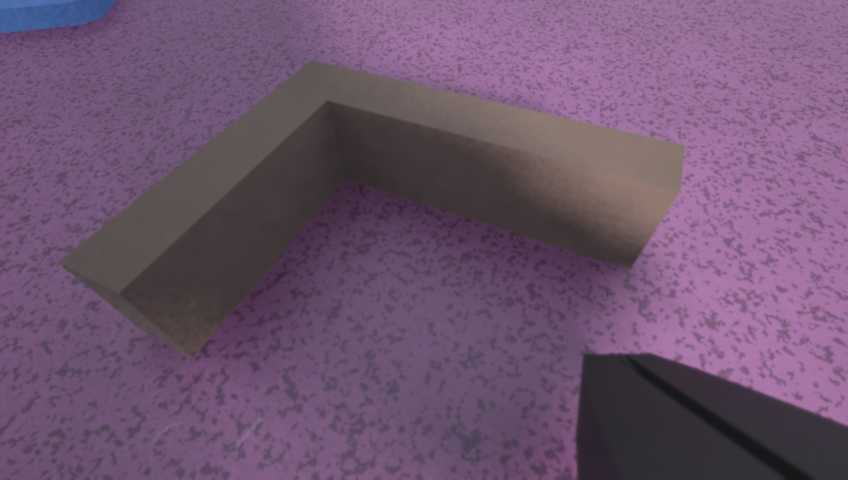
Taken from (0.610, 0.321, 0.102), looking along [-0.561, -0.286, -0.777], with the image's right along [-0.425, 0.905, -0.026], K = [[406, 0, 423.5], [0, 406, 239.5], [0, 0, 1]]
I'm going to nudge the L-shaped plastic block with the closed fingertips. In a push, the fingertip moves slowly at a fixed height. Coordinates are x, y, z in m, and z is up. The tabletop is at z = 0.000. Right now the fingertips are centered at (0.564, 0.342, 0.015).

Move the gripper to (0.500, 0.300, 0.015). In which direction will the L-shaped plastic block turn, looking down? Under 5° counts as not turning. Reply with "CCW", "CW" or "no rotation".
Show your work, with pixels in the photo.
The push goes from (612, 374) to (514, 151).
In the photo, it goes mostly up.
The center of mass is at (378, 176).
The push's line passes right of the center of mass.
Pushing up, right of the center of mass, turns it counterclockwise.
Answer: CCW
